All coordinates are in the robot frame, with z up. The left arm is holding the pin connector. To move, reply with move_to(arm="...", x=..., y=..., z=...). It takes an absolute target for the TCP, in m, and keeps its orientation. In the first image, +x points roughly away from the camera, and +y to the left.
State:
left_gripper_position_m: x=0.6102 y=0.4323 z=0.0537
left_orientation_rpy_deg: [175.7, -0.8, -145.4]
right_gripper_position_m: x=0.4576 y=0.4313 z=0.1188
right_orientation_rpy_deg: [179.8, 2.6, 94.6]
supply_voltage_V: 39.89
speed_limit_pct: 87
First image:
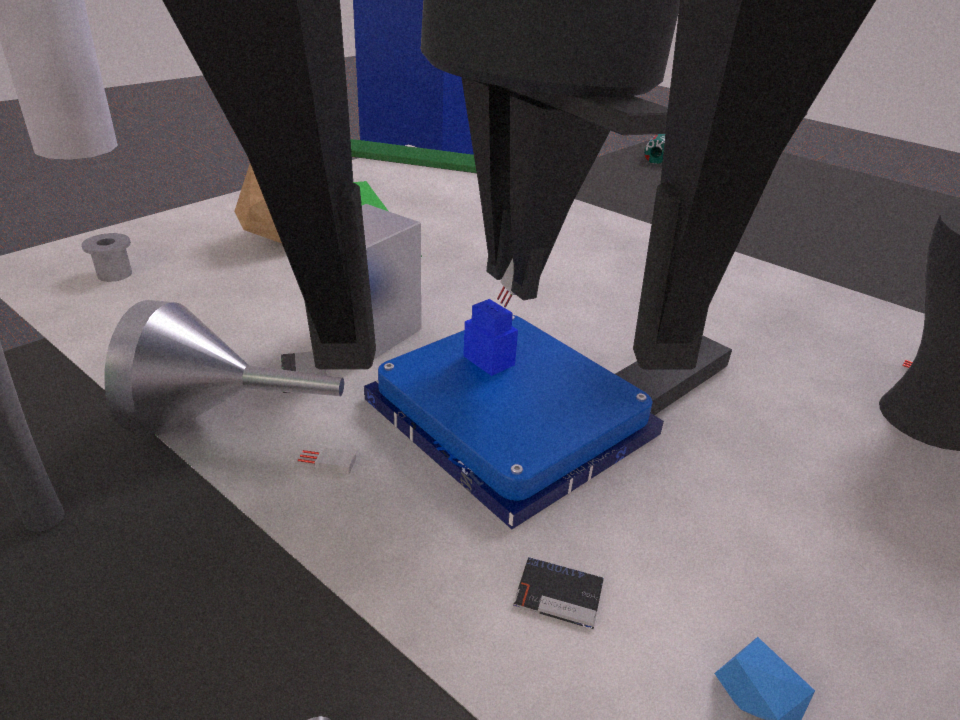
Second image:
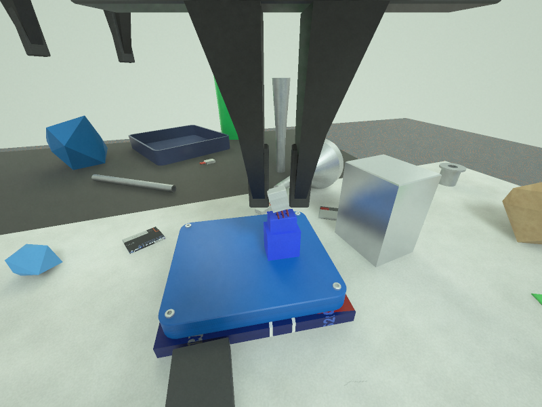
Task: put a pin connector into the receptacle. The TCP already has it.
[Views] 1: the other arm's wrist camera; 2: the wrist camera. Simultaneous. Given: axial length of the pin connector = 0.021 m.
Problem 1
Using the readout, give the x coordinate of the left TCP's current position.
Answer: 0.6102

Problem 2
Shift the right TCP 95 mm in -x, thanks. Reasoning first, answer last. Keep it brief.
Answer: Now at x=0.4576 y=0.4313 z=0.1188
Move by x=-0.0950 y=0.0000 z=0.0000
x: 0.4576 - 0.0950 = 0.3626
y: 0.4313 + 0.0000 = 0.4313
z: 0.1188 + 0.0000 = 0.1188
Final answer: move_to(arm="right", x=0.3626, y=0.4313, z=0.1188)
